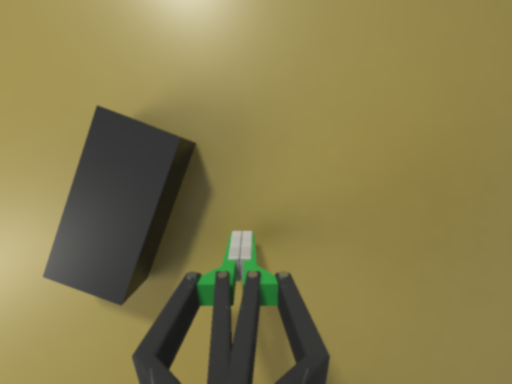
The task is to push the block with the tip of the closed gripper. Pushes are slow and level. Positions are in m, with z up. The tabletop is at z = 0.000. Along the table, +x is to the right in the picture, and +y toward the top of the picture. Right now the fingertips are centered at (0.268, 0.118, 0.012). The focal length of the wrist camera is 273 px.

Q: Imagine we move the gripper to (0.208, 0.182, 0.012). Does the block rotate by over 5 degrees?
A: Yes.

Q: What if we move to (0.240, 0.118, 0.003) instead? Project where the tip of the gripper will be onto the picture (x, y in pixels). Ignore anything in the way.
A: (202, 238)

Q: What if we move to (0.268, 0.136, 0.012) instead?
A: (242, 214)
